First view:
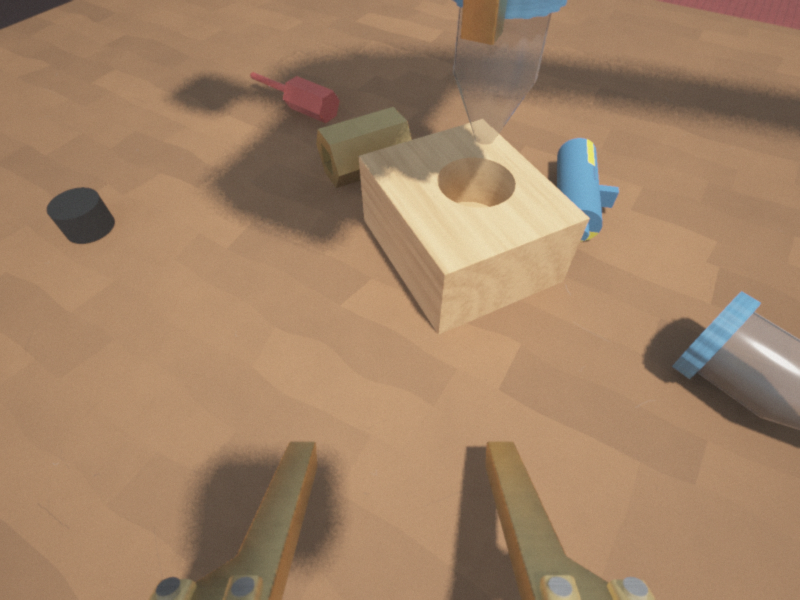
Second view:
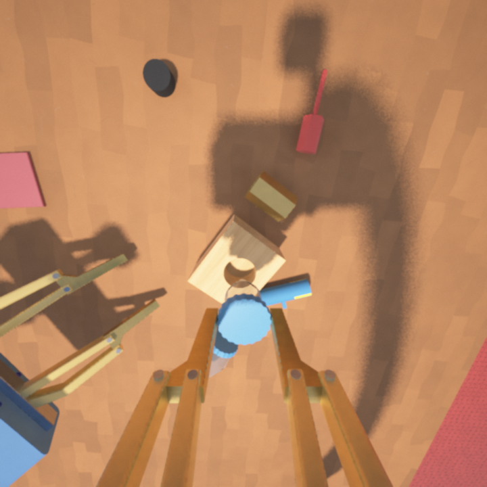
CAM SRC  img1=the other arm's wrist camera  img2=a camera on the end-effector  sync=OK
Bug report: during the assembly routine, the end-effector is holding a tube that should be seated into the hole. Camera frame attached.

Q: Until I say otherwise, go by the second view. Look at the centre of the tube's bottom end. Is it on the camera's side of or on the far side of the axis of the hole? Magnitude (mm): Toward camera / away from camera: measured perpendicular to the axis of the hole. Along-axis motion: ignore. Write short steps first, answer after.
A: The second view: leading end at [242, 282], hole at [239, 273]
The first view: leading end at [484, 139], hole at [476, 181]
Let g be the gap along the axis, d the offset away from the second view's camera, and s the offset to the right in the second view
s ≈ 2.0 mm
In the second view it looks 8.0 mm out along the axis: 0.42 g + 0.91 d - 0.01 s = 8.0
In the first view it looks 15.8 mm out along the axis: 0.79 g - 0.16 d + 0.6 s = 15.8
Solving: g = 18.5 mm, d = 0.3 mm
Answer: Far side, 0.3 mm
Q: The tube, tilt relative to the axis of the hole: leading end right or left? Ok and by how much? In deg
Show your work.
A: Leading end at [242, 282]
50 mm back along its center line: [244, 317]
If it were straight, that would be at [242, 317]
The difference has a component of 1.4 px right
At about 1.48 px/mm, that's 1.4 / 1.48 = 0.9 mm
Its rear end leans asin(0.9 / 50) = 1° that way, so its leading end points left
Answer: Left, 1 degree
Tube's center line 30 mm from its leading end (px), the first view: [497, 59]
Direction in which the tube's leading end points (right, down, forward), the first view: [0.00, 0.62, 0.78]
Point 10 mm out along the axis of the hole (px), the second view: [239, 278]
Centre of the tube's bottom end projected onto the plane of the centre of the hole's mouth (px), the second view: [241, 273]
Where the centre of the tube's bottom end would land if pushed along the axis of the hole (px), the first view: [478, 178]
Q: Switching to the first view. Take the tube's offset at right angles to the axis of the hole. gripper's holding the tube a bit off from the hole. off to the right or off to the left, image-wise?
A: to the right
